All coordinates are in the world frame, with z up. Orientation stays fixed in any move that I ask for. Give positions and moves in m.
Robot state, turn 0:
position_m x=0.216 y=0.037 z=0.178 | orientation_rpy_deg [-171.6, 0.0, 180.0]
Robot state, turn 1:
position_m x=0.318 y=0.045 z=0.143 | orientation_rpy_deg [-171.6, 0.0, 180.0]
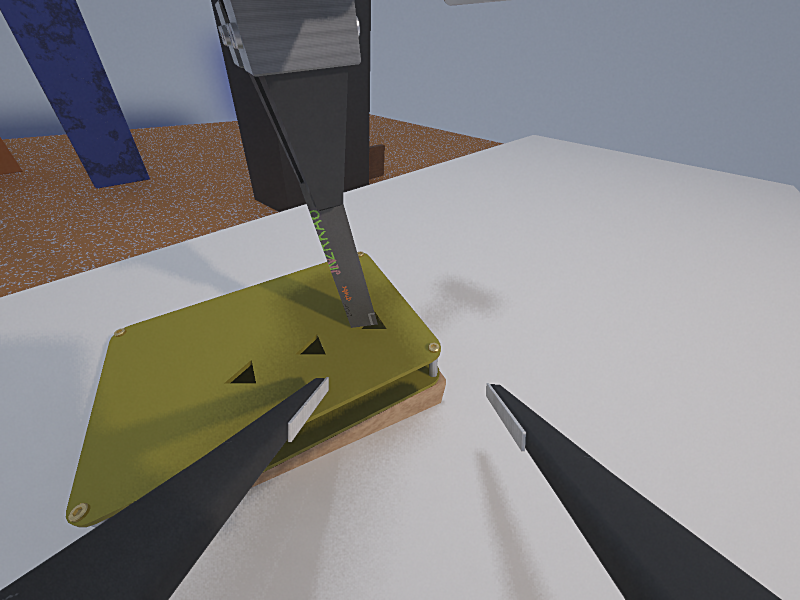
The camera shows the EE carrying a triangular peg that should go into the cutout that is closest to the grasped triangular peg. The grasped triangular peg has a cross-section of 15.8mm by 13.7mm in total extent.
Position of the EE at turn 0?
x=0.216 y=0.037 z=0.178
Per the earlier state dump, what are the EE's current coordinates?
x=0.318 y=0.045 z=0.143
